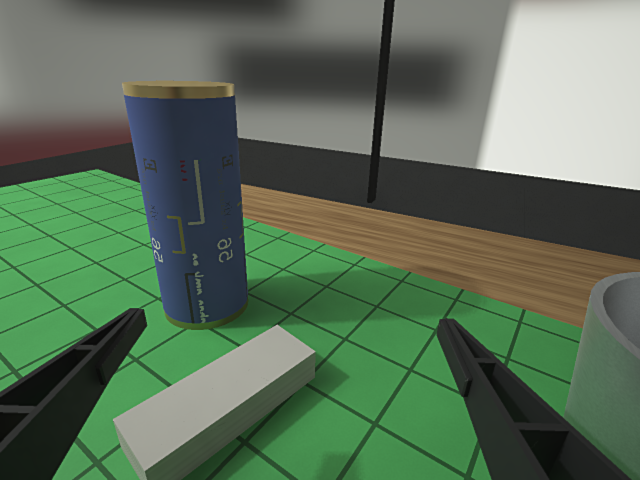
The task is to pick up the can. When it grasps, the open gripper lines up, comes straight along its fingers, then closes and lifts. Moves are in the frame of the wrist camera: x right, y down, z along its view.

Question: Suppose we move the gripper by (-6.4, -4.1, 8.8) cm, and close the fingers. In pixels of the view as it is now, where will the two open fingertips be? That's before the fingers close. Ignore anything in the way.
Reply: (106, 212) and (276, 218)

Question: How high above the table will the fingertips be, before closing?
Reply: 6.5 cm

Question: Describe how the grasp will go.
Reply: It's held firmly, and lifts cleanly.

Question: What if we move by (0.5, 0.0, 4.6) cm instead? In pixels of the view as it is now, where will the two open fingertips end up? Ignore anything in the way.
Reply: (204, 295) and (416, 302)

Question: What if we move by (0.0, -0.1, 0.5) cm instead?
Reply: (153, 310) and (433, 319)
